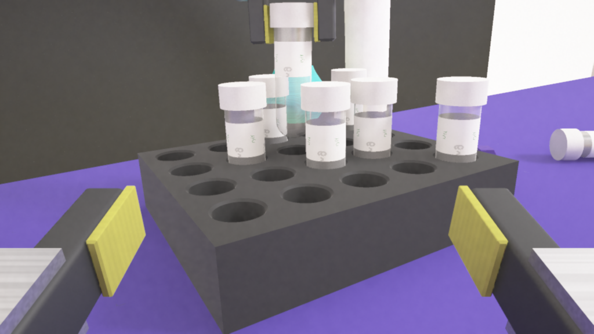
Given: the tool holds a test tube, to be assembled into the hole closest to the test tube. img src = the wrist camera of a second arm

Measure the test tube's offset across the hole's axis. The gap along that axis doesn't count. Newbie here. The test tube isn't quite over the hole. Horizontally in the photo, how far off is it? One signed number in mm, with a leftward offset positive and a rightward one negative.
+1.3 mm

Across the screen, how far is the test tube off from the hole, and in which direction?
1.3 mm to the left
